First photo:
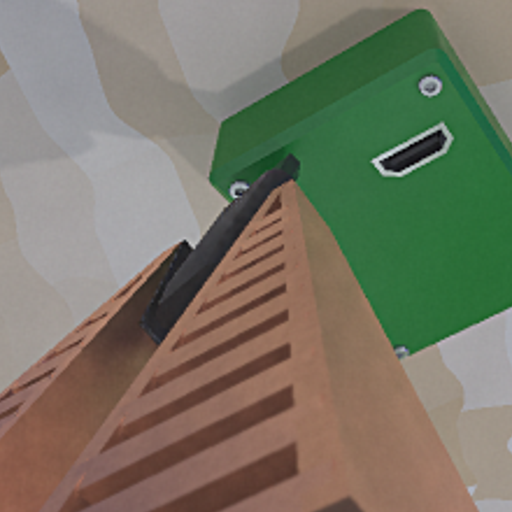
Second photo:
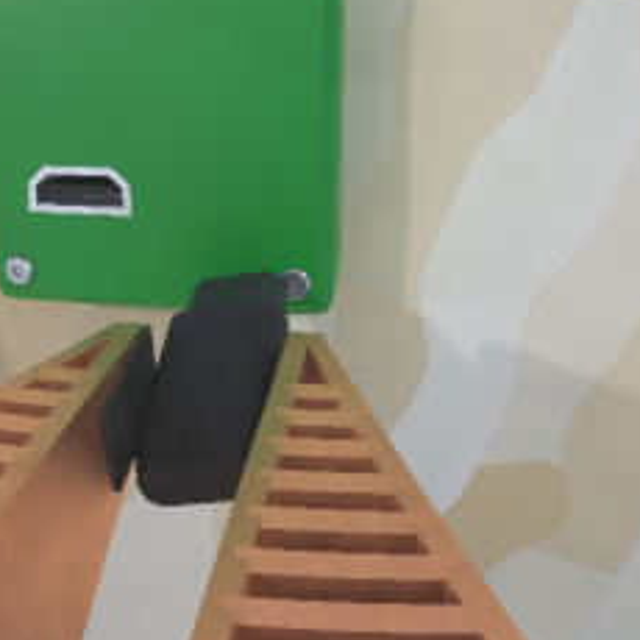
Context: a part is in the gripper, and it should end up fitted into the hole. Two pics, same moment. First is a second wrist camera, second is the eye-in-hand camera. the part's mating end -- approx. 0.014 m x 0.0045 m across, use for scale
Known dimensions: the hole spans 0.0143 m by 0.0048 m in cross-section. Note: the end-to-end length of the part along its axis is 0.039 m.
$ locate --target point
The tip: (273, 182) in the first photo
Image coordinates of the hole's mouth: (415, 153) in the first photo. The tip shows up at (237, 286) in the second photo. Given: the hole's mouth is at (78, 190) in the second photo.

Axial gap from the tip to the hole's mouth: 3.9 mm
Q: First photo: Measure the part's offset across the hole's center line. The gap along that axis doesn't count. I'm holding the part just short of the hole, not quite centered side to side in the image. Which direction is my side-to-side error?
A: Leftward.
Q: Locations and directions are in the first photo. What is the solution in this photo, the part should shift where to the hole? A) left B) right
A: B
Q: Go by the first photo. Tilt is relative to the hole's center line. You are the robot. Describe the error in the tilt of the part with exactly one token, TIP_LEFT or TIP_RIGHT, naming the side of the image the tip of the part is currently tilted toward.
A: TIP_RIGHT
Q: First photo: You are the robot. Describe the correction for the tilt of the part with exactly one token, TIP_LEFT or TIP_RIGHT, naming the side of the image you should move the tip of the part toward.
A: TIP_LEFT
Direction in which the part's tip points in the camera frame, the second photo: [-0.04, -0.43, 0.90]
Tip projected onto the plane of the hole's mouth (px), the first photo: (274, 170)
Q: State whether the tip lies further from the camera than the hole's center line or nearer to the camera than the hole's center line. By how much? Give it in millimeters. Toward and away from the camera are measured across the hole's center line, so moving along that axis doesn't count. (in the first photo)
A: Further, 1.3 mm
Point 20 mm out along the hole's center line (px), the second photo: (27, 215)
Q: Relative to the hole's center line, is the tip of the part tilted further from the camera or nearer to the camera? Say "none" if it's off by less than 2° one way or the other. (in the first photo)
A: Further
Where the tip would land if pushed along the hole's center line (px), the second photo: (242, 279)
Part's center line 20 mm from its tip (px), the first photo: (241, 233)
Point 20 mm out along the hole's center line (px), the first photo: (430, 222)
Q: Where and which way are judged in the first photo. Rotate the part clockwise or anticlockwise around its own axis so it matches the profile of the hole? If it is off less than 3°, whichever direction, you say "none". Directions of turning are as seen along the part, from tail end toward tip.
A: Clockwise
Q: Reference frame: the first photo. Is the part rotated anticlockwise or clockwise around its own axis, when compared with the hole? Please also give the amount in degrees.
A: Anticlockwise, 12°
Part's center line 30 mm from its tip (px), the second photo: (207, 431)
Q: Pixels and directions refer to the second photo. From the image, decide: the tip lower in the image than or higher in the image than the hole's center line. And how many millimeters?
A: Lower, 13.3 mm
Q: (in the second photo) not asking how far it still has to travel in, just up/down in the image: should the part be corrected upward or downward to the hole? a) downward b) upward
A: b
